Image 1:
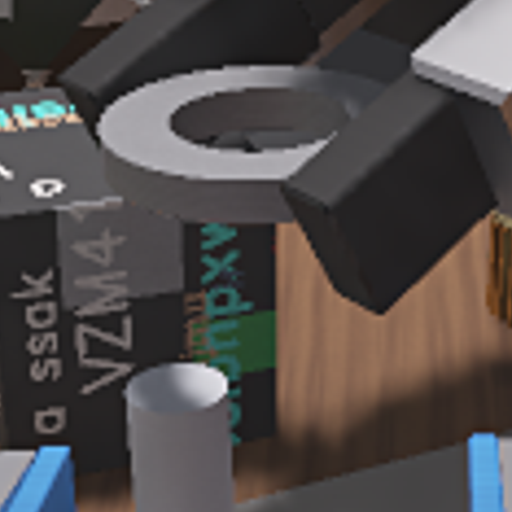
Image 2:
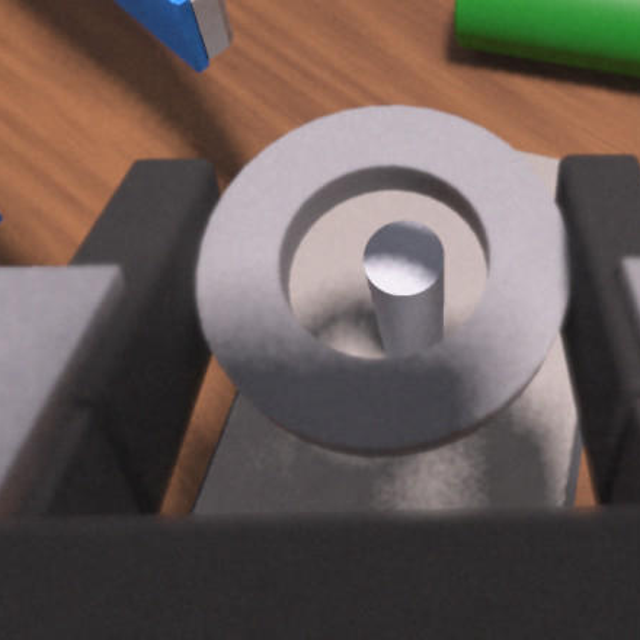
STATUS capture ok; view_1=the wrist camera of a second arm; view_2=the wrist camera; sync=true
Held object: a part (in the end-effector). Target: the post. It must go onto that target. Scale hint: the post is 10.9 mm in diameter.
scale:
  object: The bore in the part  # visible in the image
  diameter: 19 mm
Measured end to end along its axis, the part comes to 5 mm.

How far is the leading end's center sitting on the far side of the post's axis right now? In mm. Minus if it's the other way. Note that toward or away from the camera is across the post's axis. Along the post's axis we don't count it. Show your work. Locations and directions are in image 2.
Image 2: leading end at (388, 276), post at (403, 257)
Image 1: leading end at (261, 161), post at (176, 387)
Let g be the gap along the axis, d the offset away from image 2's camera, and s the offset to the right in image 2
s ≈ -2.0 mm
In image 2 it looks -1.7 mm out along the axis: 0.4 g + 0.91 d + 0.02 s = -1.7
In image 1 it looks 23.3 mm out along the axis: 0.87 g - 0.31 d + 0.37 s = 23.3
Solving: g = 23.3 mm, d = -12.1 mm
Answer: -12.1
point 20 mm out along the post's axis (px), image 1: (165, 217)
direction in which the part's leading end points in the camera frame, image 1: [-0.02, 0.90, 0.43]
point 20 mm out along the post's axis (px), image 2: (395, 182)
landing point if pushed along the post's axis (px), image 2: (400, 346)
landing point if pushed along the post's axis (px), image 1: (269, 353)
